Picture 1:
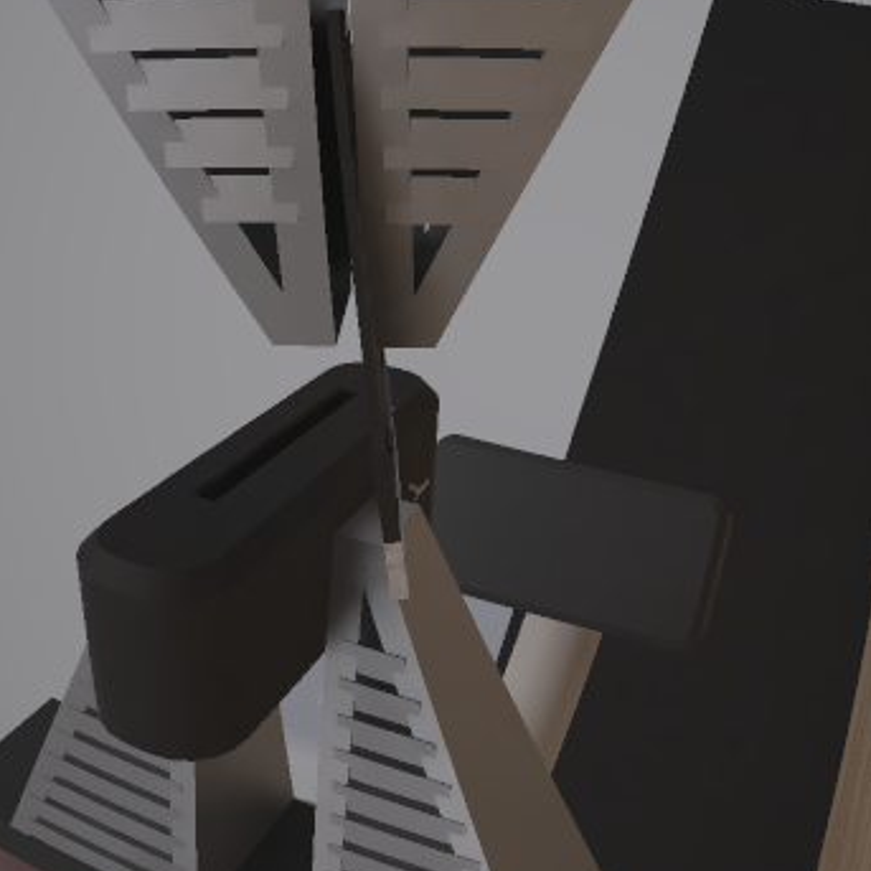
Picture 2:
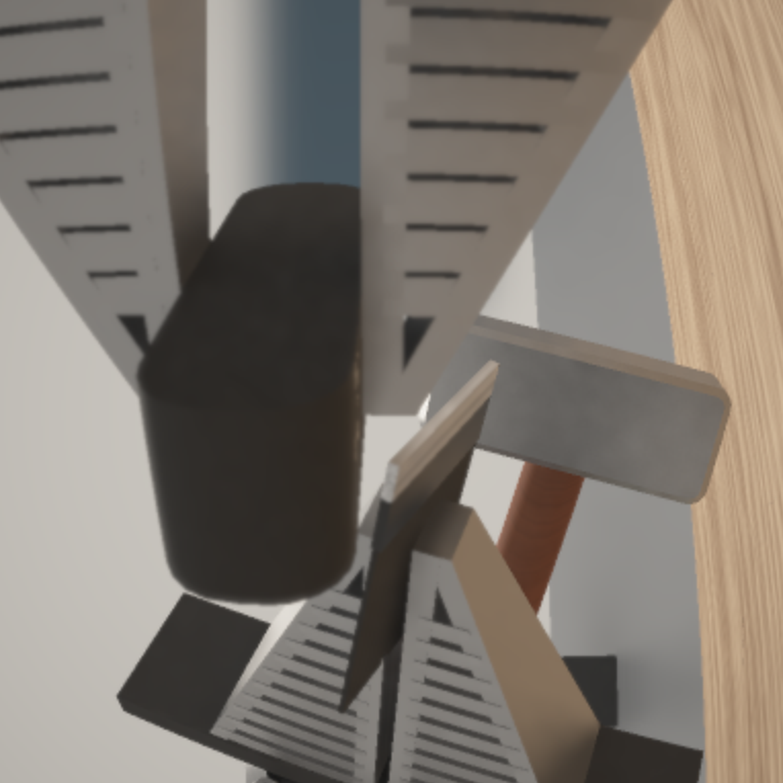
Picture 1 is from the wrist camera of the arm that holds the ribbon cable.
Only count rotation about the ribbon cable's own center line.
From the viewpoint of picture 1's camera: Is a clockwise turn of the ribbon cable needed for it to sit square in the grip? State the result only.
Yes
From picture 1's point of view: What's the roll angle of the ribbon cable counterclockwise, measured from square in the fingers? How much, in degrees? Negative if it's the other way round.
7
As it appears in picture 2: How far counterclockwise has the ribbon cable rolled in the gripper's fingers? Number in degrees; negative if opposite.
-7
